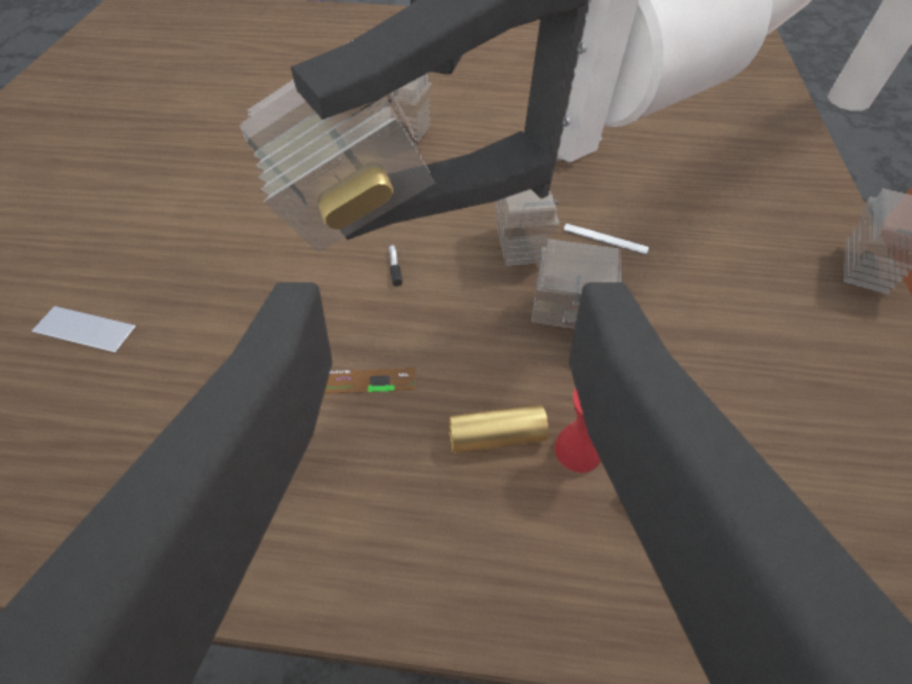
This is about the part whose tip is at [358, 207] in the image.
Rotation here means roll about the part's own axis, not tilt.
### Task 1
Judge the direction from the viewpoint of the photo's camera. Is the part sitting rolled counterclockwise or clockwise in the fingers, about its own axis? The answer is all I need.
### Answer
Counterclockwise

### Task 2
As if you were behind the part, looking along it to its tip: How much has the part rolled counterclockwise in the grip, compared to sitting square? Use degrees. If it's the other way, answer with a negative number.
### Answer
-24

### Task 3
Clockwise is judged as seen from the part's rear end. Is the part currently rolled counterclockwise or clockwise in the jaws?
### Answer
Clockwise
